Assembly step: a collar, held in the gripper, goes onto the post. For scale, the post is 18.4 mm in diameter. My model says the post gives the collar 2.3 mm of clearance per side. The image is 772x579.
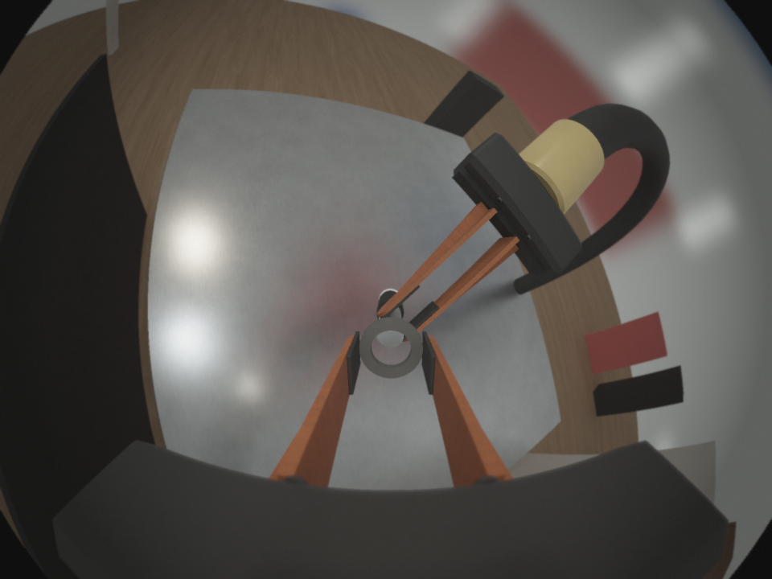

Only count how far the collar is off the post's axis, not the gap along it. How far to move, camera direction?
1.9 mm away from the camera.
